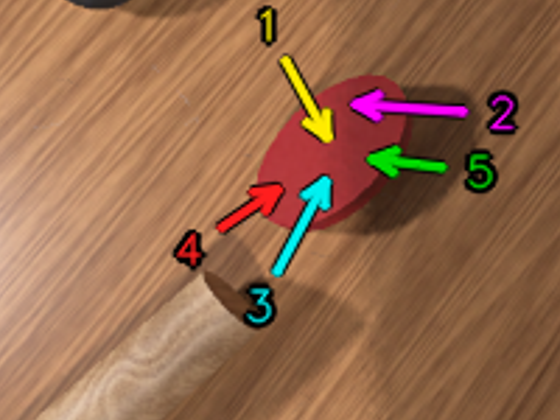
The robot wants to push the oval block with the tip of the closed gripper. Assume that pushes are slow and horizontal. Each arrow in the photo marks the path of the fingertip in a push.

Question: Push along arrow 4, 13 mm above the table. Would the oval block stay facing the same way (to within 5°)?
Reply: Yes
